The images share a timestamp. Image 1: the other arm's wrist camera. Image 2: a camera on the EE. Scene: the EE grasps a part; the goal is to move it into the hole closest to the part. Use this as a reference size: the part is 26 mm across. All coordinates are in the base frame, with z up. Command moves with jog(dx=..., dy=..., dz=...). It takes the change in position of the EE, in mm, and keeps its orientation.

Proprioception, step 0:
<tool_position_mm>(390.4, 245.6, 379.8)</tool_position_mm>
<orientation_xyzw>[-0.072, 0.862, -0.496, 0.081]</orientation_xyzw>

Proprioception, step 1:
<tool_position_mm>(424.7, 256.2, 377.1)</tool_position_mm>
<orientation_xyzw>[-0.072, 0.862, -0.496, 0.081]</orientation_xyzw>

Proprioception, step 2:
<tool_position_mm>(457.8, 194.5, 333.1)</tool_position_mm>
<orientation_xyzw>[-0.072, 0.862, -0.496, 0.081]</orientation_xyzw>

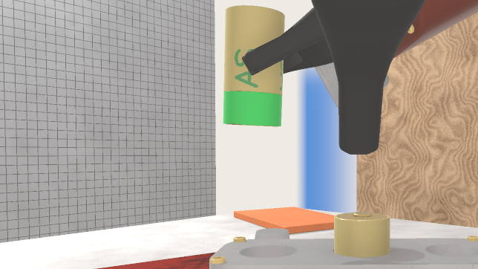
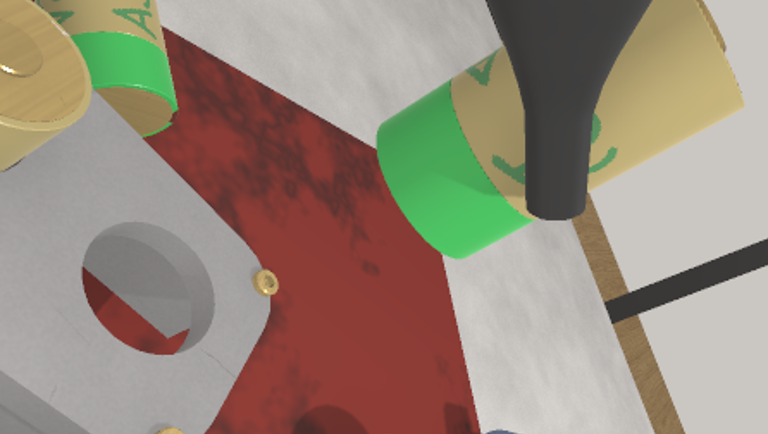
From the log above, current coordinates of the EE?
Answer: (457.8, 194.5, 333.1)
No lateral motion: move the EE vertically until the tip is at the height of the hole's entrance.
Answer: jog(dx=0.0, dy=0.0, dz=-57.8)
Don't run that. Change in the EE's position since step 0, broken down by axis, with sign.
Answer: (67.4, -51.1, -46.7)
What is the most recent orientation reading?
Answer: [-0.072, 0.862, -0.496, 0.081]
